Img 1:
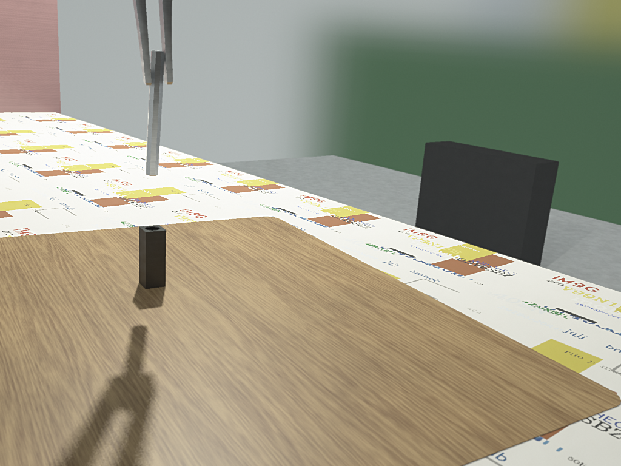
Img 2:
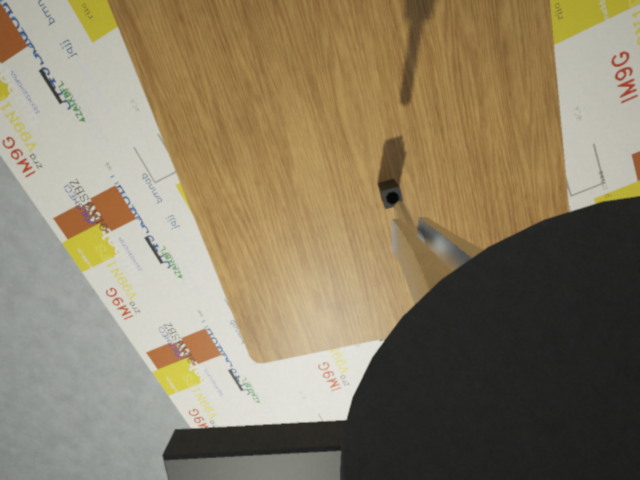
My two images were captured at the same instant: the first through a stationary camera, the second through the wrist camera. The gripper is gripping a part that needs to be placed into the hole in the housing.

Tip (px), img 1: [151, 174]
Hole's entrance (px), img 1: [152, 228]
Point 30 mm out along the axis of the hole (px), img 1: [152, 183]
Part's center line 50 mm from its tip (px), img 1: [155, 96]
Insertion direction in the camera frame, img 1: [-0.07, 0.96, 0.27]
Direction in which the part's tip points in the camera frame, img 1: [-0.12, 0.95, 0.27]
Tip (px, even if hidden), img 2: [400, 207]
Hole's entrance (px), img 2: [392, 198]
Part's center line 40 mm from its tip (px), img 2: [407, 222]
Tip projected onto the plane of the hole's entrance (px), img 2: [393, 196]
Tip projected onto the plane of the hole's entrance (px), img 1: [151, 228]
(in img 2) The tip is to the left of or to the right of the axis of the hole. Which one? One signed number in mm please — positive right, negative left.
0.8
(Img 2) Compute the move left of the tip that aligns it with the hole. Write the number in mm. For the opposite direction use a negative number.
0.8
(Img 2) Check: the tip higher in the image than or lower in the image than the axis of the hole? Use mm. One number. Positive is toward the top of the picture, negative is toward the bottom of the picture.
1.0
